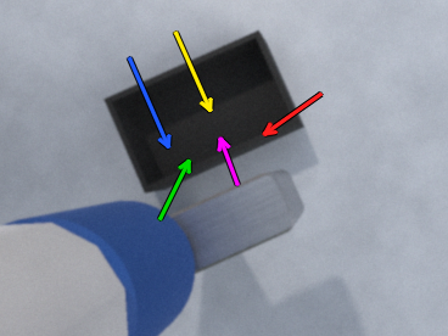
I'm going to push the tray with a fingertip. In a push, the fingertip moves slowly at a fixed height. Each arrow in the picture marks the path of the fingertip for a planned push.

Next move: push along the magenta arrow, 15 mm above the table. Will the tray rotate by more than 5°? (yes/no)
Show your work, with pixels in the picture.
The push goes from (237, 184) to (220, 139).
In the picture, it goes mostly up.
The center of mass is at (211, 114).
The push's line passes through the center of mass.
Pushing up, through the center of mass, slides it with almost no turn.
Answer: no
